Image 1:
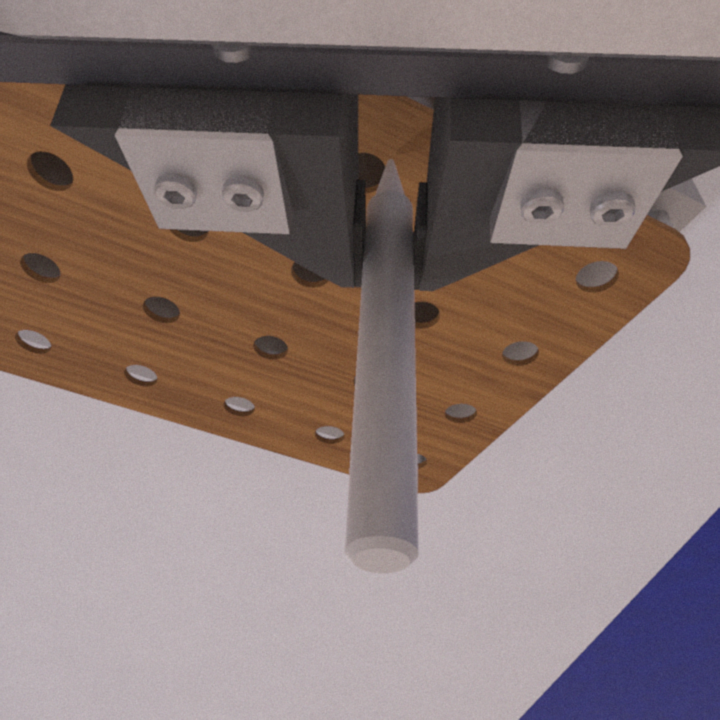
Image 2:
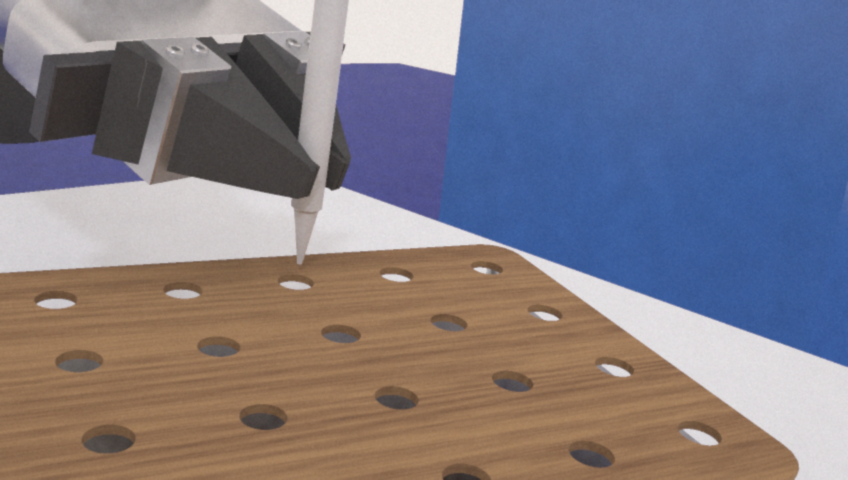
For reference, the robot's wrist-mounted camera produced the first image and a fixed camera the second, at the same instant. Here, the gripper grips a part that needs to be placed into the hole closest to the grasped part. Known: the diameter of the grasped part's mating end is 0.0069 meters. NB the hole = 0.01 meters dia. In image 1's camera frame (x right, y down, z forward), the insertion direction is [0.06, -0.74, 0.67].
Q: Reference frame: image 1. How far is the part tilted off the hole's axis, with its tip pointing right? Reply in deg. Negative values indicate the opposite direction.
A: -1
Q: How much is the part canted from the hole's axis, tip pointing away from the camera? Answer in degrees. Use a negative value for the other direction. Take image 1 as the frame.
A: 0
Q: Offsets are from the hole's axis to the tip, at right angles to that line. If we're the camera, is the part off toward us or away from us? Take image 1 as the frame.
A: toward us
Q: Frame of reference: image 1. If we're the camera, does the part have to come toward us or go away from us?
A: away from us
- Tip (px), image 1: [390, 162]
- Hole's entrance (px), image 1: [363, 173]
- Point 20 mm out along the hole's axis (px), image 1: [357, 230]
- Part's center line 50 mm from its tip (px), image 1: [386, 336]
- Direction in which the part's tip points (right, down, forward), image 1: [0.05, -0.74, 0.67]
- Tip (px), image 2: [299, 263]
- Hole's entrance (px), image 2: [295, 281]
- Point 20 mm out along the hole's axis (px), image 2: [303, 213]
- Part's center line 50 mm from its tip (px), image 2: [321, 88]
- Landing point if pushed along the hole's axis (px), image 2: [298, 271]
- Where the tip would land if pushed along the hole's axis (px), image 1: [391, 155]
